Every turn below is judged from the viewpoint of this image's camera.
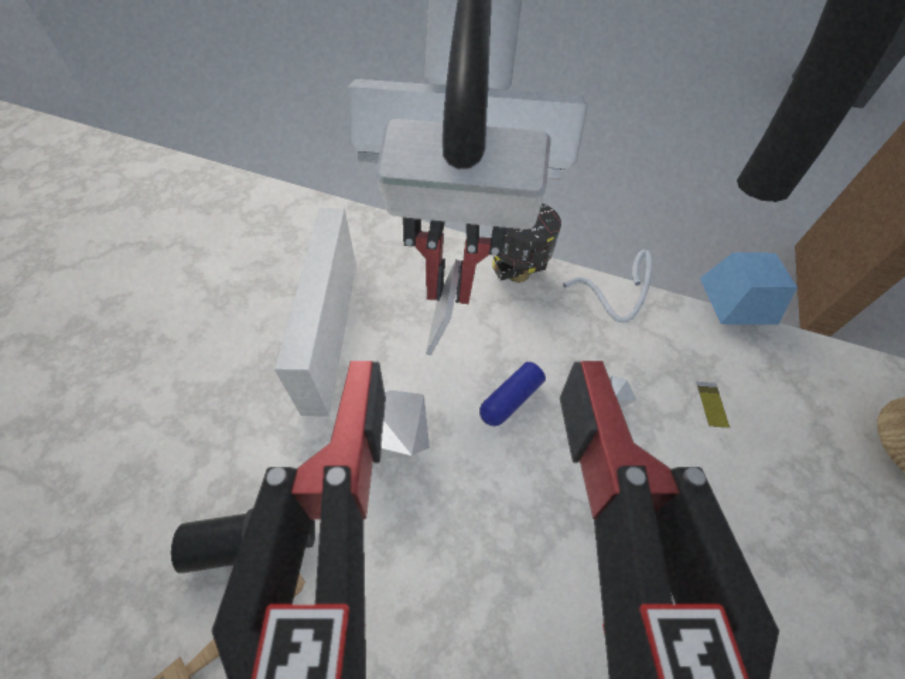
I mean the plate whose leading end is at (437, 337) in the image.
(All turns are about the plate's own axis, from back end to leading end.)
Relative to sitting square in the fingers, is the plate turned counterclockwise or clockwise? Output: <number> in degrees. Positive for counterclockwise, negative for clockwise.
-17.2

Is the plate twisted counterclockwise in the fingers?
No

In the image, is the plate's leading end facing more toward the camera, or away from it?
Toward
